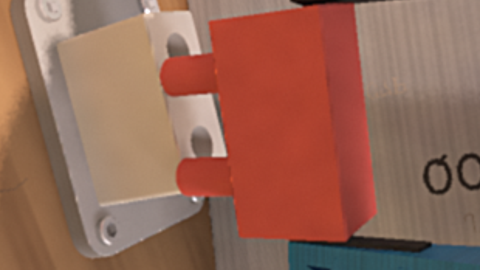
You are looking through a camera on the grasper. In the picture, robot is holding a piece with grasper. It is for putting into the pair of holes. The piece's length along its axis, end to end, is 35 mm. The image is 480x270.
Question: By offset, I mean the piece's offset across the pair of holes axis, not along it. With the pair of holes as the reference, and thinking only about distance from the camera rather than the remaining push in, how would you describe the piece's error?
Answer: Closer to the camera than the target
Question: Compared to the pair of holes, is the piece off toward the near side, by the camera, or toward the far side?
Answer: Toward the near side, 9.1 mm.
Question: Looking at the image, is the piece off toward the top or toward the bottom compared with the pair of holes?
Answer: It's off toward the bottom of the image.
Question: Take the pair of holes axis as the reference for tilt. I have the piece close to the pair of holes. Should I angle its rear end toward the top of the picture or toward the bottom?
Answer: Top
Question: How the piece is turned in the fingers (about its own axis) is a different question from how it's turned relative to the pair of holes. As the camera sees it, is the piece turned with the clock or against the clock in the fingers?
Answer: against
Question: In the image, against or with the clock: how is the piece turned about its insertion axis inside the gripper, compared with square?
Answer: against the clock
